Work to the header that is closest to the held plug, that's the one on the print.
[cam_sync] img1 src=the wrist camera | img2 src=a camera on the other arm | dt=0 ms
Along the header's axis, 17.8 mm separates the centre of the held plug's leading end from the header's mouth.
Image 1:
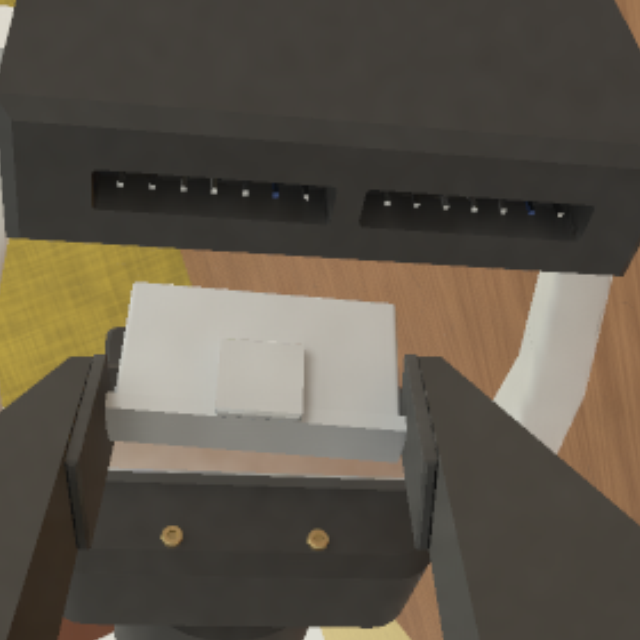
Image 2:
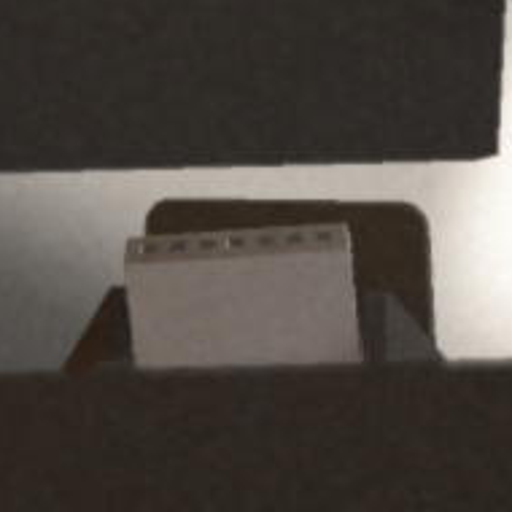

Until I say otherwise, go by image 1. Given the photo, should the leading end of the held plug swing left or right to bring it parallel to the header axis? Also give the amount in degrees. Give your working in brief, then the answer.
Leading end at (263, 308)
10 mm back along its center line: (259, 374)
If it were straight, that would be at (266, 370)
The difference has a component of 7.3 px left
At about 8.44 px/mm, that's 7.3 / 8.44 = 0.9 mm
Its tail end leans asin(0.9 / 10) = 5° that way, so its leading end points right
Final answer: Left, 5°
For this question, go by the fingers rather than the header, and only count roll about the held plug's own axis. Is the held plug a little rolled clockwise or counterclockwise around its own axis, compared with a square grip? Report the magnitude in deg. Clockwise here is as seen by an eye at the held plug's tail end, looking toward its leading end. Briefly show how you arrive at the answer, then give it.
Across its leading end, its midline runs from (133, 297) to (391, 318)
Square in the fingers, that would run from (134, 304) to (393, 311)
So it's rolled about 5° clockwise
Final answer: Clockwise, 5°
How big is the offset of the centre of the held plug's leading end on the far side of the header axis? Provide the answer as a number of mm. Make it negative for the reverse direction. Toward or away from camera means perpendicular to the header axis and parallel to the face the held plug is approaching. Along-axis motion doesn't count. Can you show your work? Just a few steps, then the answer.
Image 1: leading end at (263, 308), header at (214, 198)
Image 2: leading end at (236, 242), header at (277, 124)
Let g be the gap along the axis, d the offset away from image 1's camera, and s the offset to the right in image 1
s ≈ 5.9 mm
In image 1 it looks 13.7 mm out along the axis: 0.66 g + 0.75 d - 0.02 s = 13.7
In image 2 it looks 16.2 mm out along the axis: 0.84 g + 0.55 d - 0.03 s = 16.2
Solving: g = 17.5 mm, d = 3.0 mm
Final answer: +3.0
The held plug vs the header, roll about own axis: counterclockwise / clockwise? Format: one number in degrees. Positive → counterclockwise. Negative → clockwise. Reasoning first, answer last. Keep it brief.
Across its leading end, its midline runs from (133, 297) to (391, 318)
Matched to the header, that would run from (133, 293) to (390, 322)
So it's rolled about 3° counterclockwise
Final answer: +3
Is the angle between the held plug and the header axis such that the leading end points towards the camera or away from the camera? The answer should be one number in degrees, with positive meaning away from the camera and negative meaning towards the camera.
-5
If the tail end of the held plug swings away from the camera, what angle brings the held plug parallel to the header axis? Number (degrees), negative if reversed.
-5
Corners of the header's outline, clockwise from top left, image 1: (91, 169), (338, 187), (329, 225), (91, 209)
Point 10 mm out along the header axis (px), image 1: (215, 250)
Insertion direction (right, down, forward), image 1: [-0.05, -0.73, 0.68]
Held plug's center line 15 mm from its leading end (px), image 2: (245, 335)
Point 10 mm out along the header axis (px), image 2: (278, 185)
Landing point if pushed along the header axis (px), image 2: (234, 134)
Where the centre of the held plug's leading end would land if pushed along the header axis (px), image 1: (258, 212)
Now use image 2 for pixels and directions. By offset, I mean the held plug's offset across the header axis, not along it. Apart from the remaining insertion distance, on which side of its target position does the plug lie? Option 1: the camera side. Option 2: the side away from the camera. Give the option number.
1
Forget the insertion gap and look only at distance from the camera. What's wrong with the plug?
Too close to the camera.
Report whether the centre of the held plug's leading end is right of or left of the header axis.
Left
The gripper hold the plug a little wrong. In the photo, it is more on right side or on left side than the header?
Left side
